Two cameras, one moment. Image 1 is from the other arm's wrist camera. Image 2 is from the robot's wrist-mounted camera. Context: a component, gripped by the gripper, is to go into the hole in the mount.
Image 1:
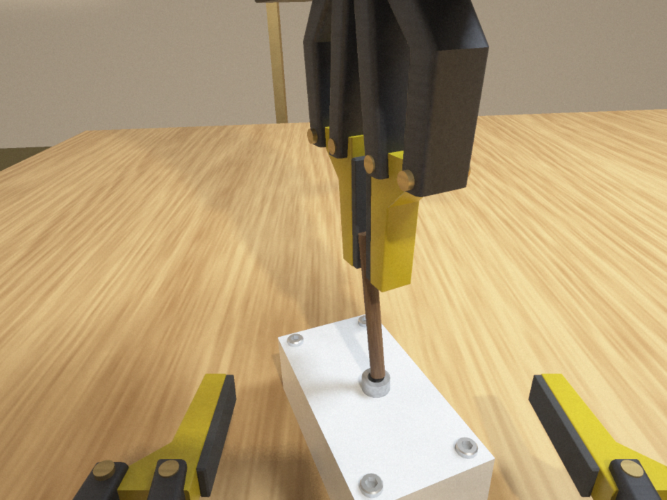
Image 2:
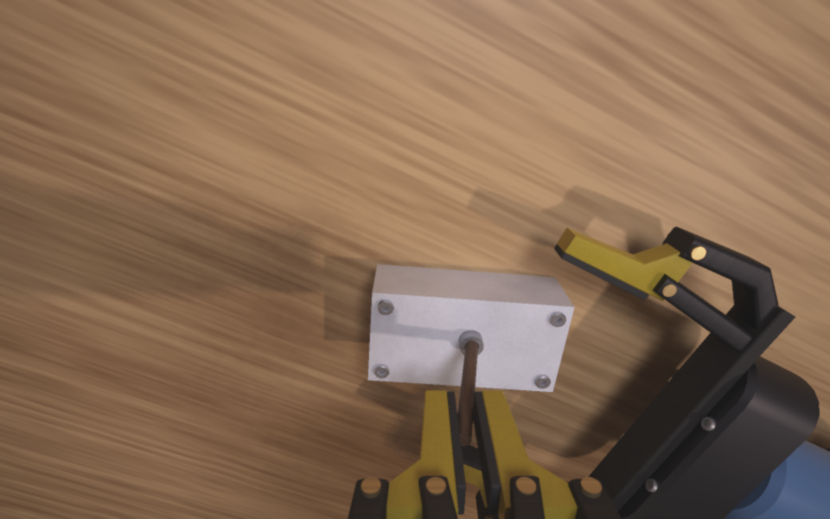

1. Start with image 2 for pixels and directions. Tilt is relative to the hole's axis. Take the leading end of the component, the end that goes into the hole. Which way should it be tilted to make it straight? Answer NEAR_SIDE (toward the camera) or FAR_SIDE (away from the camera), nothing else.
NEAR_SIDE
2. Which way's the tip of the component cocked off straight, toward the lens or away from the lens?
Away
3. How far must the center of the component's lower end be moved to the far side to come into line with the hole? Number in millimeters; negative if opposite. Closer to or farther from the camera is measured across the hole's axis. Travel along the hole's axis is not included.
+0.8
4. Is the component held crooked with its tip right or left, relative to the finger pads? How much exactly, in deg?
9.6 degrees right
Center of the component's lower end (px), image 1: [377, 374]
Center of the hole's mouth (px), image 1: [375, 376]
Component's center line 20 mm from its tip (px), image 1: [373, 320]
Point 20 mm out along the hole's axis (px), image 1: [376, 327]
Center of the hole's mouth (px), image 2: [471, 346]
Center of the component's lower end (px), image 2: [471, 345]
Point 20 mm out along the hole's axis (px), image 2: [478, 379]
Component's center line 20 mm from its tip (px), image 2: [468, 378]
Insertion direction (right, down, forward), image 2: [0.00, -0.41, 0.91]
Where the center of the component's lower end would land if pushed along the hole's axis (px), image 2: [471, 345]
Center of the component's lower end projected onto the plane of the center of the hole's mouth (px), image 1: [377, 375]
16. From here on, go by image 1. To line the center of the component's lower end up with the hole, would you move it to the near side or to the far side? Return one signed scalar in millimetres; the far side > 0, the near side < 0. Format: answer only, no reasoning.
-0.4
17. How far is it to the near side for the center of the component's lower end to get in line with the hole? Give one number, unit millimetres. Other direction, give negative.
+0.4
